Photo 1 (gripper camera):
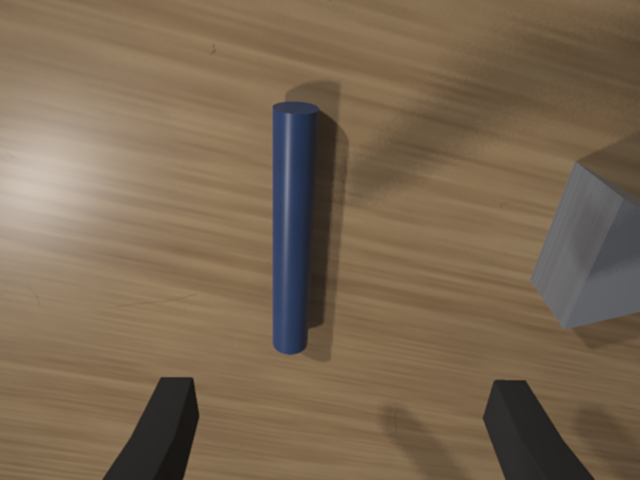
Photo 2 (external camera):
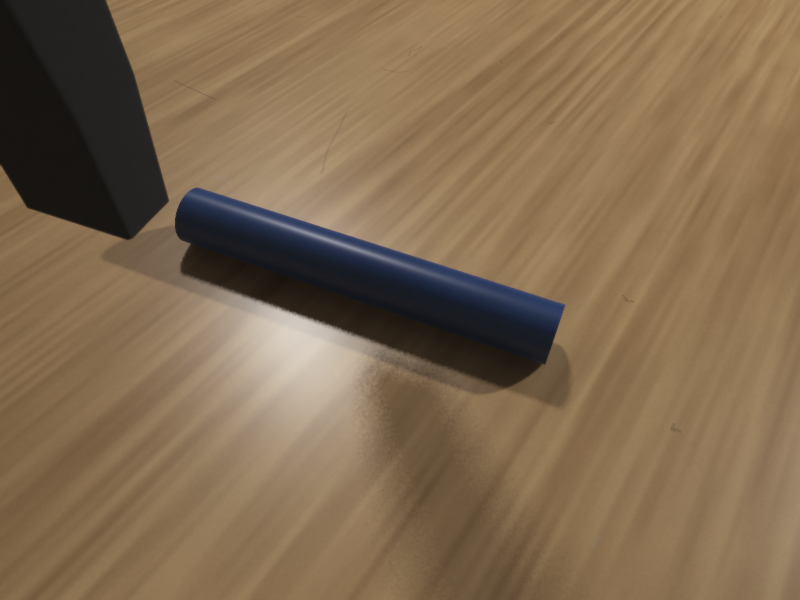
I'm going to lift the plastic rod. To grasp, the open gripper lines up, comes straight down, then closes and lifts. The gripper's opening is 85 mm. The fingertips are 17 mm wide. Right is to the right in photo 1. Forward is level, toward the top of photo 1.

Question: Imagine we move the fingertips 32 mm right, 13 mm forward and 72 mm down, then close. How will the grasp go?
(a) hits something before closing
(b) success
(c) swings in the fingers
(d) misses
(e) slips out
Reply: a

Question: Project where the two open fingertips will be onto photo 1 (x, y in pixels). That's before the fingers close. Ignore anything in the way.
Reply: (309, 233) and (515, 236)

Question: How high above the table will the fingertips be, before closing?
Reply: 4 mm

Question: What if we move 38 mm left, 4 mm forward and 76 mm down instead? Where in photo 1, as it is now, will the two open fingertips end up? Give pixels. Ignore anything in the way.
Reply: (145, 249) and (345, 251)

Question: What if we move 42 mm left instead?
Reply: (52, 398) and (346, 400)
